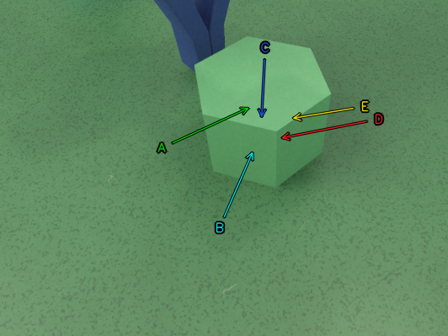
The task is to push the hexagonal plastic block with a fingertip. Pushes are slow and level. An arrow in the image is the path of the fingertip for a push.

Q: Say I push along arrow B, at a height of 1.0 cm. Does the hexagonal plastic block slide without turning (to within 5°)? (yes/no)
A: yes

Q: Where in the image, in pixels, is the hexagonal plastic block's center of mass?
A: [261, 110]

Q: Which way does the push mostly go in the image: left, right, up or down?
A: up
